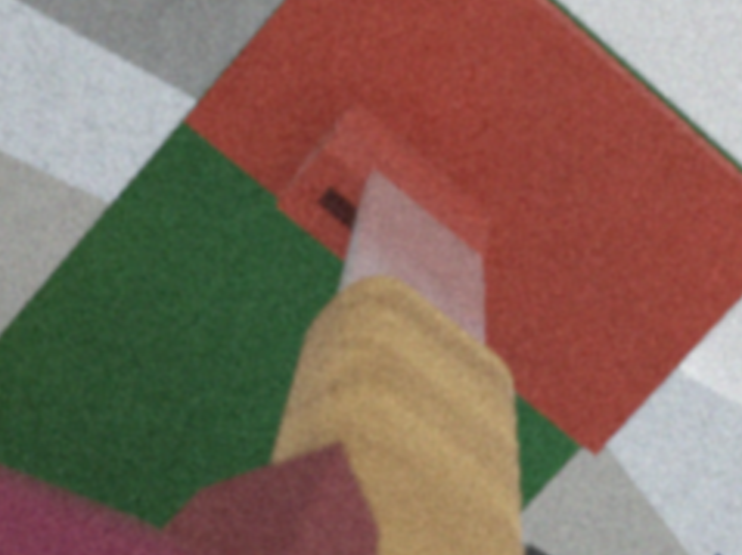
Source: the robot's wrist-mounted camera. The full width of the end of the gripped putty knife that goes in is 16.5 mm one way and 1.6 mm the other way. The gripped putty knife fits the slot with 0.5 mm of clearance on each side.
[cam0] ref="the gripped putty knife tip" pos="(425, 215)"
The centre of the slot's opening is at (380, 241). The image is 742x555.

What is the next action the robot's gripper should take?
Swing the gripped putty knife's back end 2° to the left, pivoting on its tip. Move the gripped putty knife 6 mm to the left and 3 mm toward the bottom of the picture. Then push it straight in.
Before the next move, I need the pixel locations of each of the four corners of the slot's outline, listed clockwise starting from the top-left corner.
(329, 185), (444, 280), (429, 296), (315, 202)
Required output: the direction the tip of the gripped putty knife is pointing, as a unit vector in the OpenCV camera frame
[-0.13, -0.31, 0.94]
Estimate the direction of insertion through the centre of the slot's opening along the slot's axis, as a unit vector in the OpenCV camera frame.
[-0.09, -0.29, 0.95]
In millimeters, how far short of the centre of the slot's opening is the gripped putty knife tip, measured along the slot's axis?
Unclear from nearly end-on: probably 0 to 5 mm. A side view would settle it.
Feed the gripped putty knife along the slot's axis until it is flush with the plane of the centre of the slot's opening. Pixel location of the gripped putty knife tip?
(426, 214)
